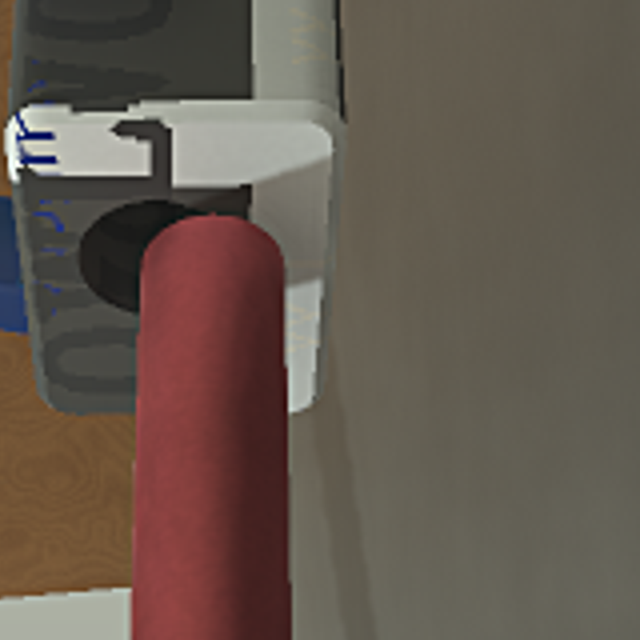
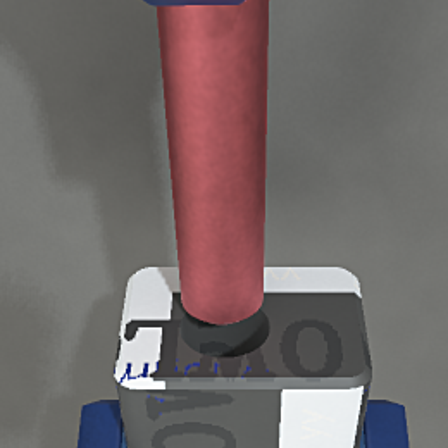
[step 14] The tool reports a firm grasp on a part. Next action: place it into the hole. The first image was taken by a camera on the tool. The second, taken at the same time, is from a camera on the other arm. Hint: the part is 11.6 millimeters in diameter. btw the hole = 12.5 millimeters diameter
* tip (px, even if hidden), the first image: (213, 257)
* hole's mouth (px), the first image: (155, 260)
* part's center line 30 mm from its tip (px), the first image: (211, 561)
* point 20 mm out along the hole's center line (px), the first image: (152, 456)
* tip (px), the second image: (222, 304)
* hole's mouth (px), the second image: (224, 326)
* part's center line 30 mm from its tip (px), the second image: (215, 90)
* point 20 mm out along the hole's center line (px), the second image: (221, 195)
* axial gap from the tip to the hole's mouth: 0.0 cm
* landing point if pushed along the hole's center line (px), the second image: (222, 305)
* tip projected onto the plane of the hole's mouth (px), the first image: (213, 256)
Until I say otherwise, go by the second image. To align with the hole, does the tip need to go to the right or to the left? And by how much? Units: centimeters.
0.0 cm
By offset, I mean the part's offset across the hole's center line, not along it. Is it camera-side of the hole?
No.
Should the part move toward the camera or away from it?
toward
